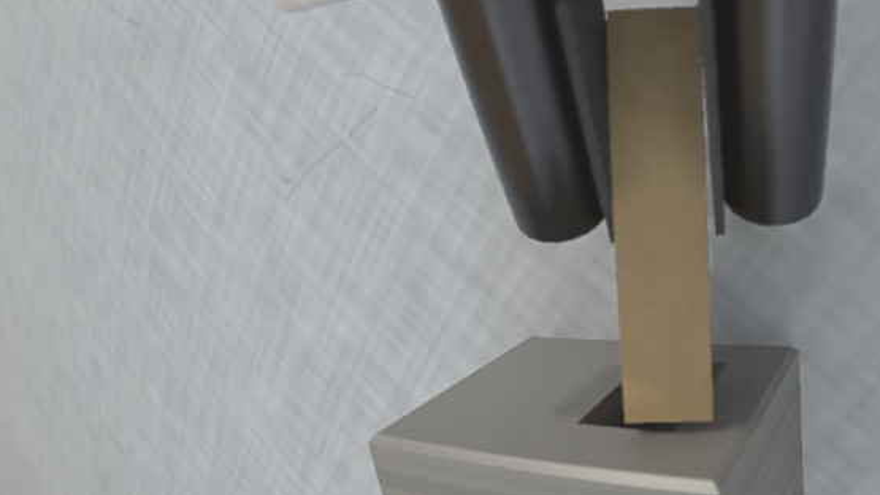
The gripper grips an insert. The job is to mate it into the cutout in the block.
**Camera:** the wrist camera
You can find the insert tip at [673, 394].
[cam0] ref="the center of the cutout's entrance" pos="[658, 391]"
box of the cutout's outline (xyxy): [576, 358, 728, 432]
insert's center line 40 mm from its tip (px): [660, 80]
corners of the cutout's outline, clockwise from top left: [576, 423], [646, 358], [728, 362], [673, 432]
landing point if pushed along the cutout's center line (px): [674, 402]
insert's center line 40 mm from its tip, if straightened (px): [644, 78]
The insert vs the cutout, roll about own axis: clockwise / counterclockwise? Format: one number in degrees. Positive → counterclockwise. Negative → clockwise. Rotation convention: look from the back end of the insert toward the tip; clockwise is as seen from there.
18
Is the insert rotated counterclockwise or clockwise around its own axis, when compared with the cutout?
counterclockwise
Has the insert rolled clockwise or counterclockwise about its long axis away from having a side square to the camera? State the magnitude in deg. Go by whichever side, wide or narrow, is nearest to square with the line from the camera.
clockwise, 4°
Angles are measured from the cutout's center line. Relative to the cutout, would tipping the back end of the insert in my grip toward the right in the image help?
No
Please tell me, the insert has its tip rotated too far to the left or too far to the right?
Too far to the left.
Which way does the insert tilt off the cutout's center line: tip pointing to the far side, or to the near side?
near side
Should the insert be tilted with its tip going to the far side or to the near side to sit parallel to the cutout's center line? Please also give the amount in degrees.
far side, 5°
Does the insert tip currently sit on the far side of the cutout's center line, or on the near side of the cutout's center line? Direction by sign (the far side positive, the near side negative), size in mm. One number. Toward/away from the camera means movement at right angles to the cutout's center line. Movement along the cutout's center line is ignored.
-4.5
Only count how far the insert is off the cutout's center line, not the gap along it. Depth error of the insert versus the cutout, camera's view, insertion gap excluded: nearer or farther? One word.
nearer
